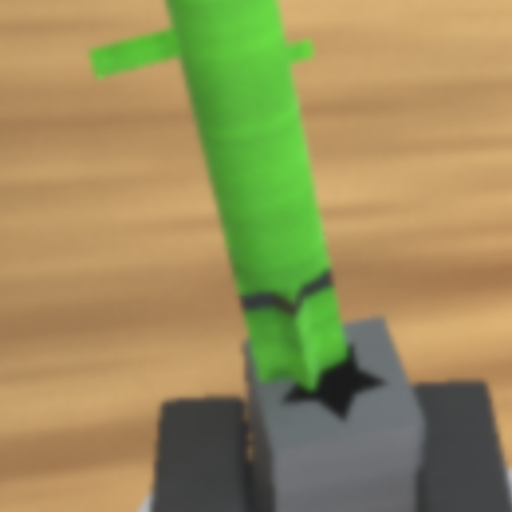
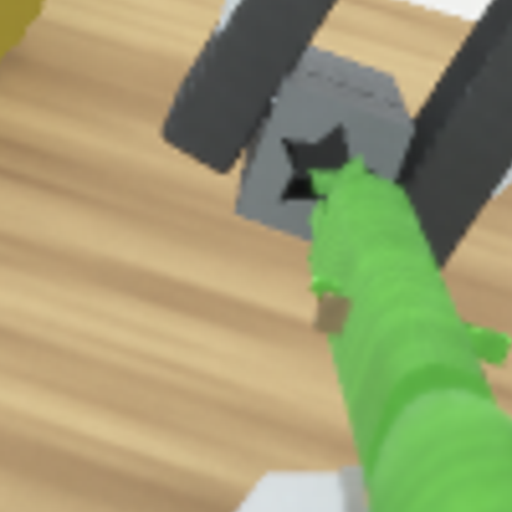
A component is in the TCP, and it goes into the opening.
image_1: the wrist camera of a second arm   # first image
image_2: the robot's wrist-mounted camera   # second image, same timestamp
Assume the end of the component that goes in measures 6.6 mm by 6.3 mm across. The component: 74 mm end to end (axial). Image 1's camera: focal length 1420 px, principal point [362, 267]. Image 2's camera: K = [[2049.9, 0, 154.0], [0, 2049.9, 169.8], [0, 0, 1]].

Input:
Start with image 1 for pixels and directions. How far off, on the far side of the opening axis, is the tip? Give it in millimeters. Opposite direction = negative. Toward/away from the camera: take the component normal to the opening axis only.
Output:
+0.3

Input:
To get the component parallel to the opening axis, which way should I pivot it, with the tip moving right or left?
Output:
left

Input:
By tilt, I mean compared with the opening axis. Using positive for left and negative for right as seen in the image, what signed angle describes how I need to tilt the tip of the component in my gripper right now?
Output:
8.0°

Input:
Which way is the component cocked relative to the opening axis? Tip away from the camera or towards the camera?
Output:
towards

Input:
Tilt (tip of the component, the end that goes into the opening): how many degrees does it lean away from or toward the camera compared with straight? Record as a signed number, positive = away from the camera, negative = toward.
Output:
-3.9°
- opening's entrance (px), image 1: [330, 380]
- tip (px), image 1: [300, 362]
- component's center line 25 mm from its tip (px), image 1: [234, 62]
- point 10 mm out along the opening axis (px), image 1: [328, 278]
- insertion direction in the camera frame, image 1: [0.00, 0.75, 0.66]
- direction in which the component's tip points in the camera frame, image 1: [0.14, 0.79, 0.60]
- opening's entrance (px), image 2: [323, 171]
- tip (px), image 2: [344, 193]
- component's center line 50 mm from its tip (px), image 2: [436, 460]
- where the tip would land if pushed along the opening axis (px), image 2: [344, 189]
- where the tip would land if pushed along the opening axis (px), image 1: [301, 377]
